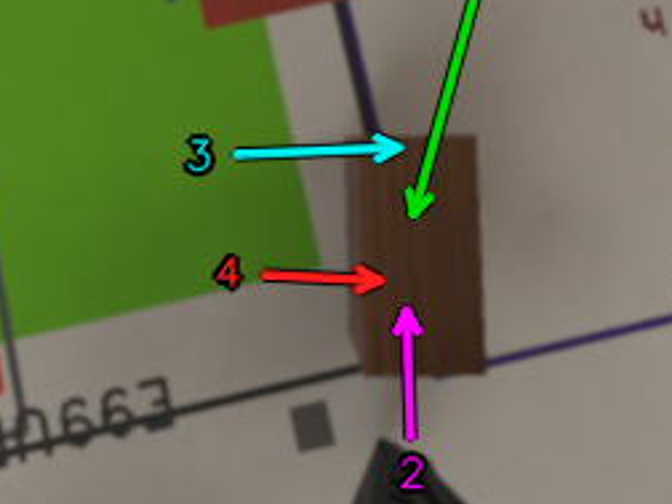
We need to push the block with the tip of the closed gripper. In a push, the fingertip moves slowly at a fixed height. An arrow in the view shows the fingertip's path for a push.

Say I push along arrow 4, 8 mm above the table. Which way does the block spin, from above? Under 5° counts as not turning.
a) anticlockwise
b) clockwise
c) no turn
a
